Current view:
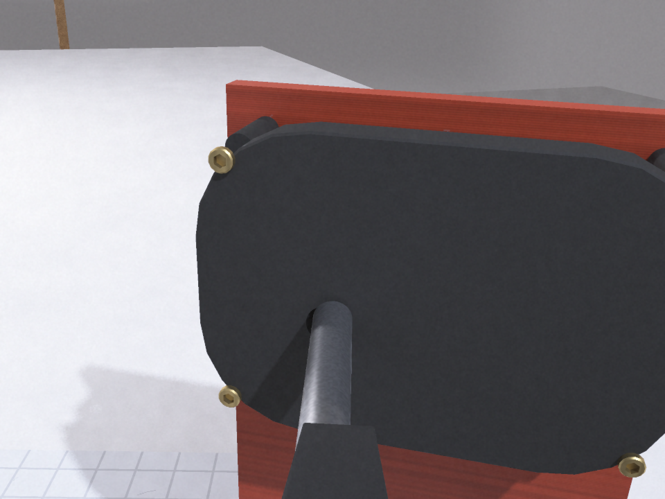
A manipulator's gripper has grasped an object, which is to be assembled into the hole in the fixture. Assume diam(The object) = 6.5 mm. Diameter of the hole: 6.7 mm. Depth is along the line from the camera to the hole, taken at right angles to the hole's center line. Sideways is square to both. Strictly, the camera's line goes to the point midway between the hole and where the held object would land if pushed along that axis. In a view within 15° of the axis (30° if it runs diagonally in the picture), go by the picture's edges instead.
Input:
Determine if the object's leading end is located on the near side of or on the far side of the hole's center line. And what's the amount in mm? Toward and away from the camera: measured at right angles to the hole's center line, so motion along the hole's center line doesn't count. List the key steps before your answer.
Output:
Tip at (332, 318), hole at (325, 324)
Gap along the axis ≈ 0.8 mm
Pushed straight in, it lands at (333, 316)
Its miss has a component of 11.1 px to the near side
Scale that way ≈ 5.15 px/mm
Offset = 11.1 / 5.15 = 2.2 mm
Final answer: Near side, 2.2 mm

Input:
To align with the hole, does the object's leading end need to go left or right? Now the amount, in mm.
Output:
Left, 0.6 mm

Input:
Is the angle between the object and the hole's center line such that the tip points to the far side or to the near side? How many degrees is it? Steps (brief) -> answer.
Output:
Tip at (332, 318)
20 mm back along its center line: (327, 388)
If it were straight, that would be at (299, 386)
The difference has a component of 9.7 px to the near side
At about 5.93 px/mm, that's 9.7 / 5.93 = 1.6 mm
Its rear end leans asin(1.6 / 20) = 5° that way, so its tip points to the far side
Final answer: Far side, 5°

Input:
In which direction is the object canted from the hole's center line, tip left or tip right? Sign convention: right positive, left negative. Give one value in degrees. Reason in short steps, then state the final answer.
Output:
Tip at (332, 318)
20 mm back along its center line: (327, 388)
If it were straight, that would be at (299, 386)
The difference has a component of 25.4 px right
At about 7.31 px/mm, that's 25.4 / 7.31 = 3.5 mm
Its rear end leans asin(3.5 / 20) = 10° that way, so its tip points left
Final answer: -10
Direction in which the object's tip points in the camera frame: [0.04, -0.38, 0.93]
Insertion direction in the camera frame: [0.23, -0.37, 0.90]
